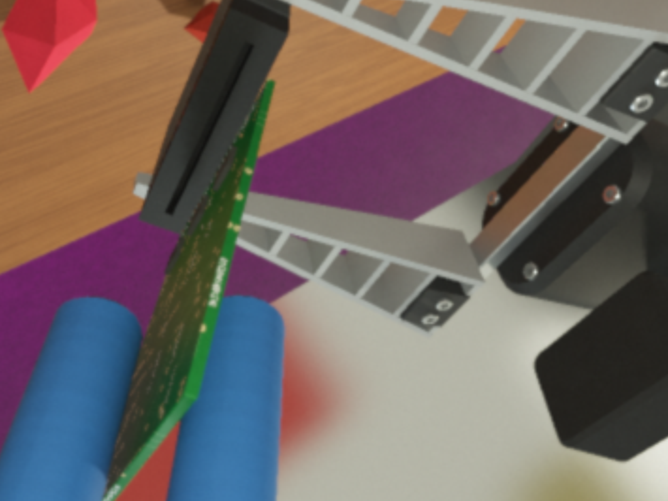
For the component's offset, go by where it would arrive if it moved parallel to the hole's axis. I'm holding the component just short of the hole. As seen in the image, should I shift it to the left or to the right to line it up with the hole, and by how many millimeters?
To the left, 4.8 mm

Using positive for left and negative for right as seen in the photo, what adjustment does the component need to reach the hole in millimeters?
+4.8 mm

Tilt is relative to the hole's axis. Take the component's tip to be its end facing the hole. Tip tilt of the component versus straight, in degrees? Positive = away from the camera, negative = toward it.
-3°

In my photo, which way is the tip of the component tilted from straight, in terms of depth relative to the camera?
Toward the camera

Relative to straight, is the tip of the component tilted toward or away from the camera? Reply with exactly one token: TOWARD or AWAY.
TOWARD

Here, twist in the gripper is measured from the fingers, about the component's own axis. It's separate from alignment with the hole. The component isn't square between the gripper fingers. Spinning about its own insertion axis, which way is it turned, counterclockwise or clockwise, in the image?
clockwise

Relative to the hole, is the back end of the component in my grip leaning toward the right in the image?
No
